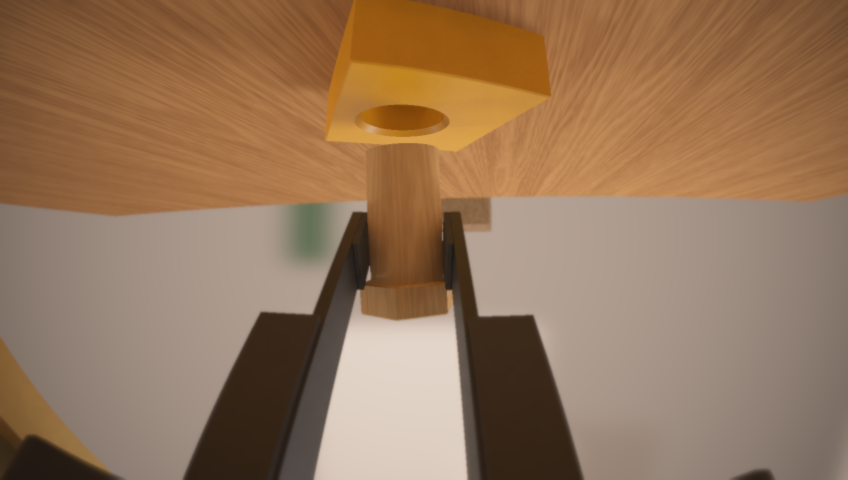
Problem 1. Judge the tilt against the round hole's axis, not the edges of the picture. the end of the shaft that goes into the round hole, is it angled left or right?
left

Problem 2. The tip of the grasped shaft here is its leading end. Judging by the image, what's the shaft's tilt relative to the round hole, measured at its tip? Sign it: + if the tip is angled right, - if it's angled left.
-2.9°

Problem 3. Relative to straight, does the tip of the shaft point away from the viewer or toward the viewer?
toward

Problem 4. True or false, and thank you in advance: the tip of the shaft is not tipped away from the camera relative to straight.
True

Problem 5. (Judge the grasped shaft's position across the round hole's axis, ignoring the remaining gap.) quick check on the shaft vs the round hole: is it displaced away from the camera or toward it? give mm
toward the camera, 2 mm

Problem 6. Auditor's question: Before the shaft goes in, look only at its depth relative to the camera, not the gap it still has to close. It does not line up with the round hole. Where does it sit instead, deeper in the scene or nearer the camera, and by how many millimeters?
Nearer the camera, 2 mm

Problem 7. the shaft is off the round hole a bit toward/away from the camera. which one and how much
toward, 2 mm
